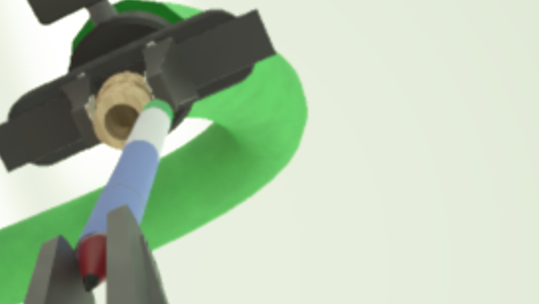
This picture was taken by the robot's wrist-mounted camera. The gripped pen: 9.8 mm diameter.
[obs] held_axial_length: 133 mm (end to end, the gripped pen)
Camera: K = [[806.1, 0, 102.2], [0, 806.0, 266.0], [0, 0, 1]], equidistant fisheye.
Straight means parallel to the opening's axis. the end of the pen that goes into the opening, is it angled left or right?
right
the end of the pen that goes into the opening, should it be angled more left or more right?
left
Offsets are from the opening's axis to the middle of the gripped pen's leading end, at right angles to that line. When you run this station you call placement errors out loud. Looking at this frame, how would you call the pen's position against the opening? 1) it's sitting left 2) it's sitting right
2
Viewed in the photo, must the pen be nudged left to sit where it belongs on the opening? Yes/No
Yes
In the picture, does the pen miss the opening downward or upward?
It misses upward in the picture.
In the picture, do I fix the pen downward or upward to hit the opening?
Fix it downward in the picture.
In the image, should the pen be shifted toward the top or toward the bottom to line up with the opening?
Toward the bottom
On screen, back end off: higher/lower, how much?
Lower, 3°
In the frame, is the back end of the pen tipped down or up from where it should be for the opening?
down
